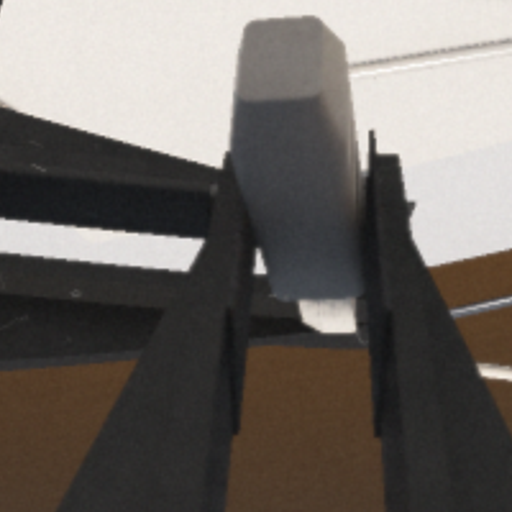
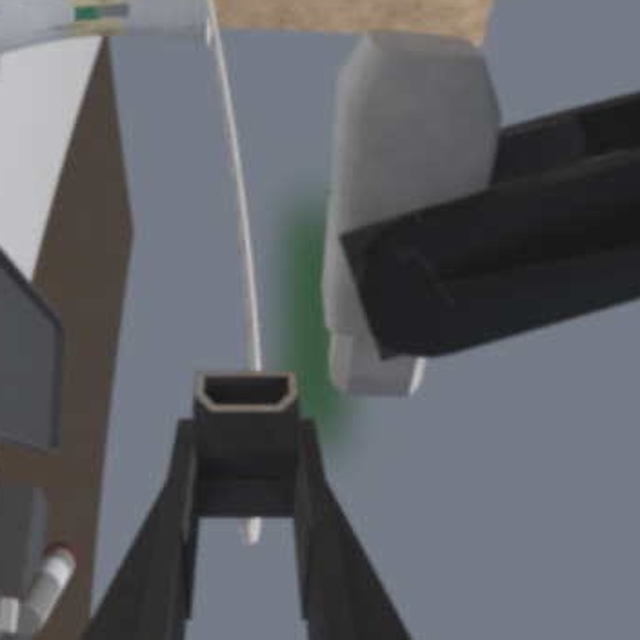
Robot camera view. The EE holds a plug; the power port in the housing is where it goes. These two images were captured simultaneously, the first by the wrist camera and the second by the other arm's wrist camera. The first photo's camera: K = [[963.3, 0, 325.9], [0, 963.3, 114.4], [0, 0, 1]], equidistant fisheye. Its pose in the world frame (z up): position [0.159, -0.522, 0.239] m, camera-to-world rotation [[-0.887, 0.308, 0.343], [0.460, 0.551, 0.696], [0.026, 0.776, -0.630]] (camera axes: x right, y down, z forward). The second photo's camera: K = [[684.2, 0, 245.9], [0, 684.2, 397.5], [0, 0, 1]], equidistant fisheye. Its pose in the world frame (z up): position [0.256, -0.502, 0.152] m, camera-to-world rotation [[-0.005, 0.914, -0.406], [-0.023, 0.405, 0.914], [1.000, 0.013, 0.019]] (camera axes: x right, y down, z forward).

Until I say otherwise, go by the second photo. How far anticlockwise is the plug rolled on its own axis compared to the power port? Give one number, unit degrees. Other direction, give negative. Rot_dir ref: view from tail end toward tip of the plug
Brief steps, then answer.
Across its tip, its midline runs from [330, 378] to [418, 380]
Matched to the power port, that would run from [330, 379] to [418, 380]
So it's rolled about 2° clockwise
=> -2
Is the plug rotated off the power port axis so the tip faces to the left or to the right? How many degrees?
Left, 1°
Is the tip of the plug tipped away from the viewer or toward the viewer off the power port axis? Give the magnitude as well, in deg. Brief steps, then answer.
Tip at [374, 379]
30 mm back along its center line: [404, 196]
If it were straight, that would be at [397, 183]
The difference has a component of 11.1 px toward the viewer
At about 2.81 px/mm, that's 11.1 / 2.81 = 4.0 mm
Its tail end leans asin(4.0 / 30) = 8° that way, so its tip points away from the viewer
=> Away, 8°
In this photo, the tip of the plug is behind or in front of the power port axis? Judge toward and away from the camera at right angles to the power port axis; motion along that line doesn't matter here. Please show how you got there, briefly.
The second photo: tip at [374, 379], power port at [246, 390]
The first photo: tip at [330, 293], power port at [363, 211]
Let g be the gap along the axis, d the offset away from the second photo's camera, and s the offset to the right in the second photo
s ≈ 19.3 mm
In the second photo it looks 1.6 mm out along the axis: 0.8 g + 0.59 d - 0.07 s = 1.6
In the first photo it looks -3.6 mm across the axis (right is positive): 1.0 d + 0.01 s = -3.6
Solving: g = 6.5 mm, d = -3.8 mm
=> In front
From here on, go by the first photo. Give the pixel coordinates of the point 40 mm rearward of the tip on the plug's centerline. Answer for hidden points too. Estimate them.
[292, 114]
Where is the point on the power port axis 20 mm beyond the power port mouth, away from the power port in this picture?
[371, 132]
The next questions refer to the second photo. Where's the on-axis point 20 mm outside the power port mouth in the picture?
[246, 276]
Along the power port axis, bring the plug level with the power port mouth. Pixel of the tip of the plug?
[370, 414]
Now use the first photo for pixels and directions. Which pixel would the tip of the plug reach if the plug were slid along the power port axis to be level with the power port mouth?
[328, 314]
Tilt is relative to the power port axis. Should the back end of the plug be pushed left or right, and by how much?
Right, 8°
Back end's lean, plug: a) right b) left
b
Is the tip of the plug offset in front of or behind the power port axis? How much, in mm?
In front, 19.2 mm
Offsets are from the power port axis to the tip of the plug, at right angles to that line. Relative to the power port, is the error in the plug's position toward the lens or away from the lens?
Toward the lens
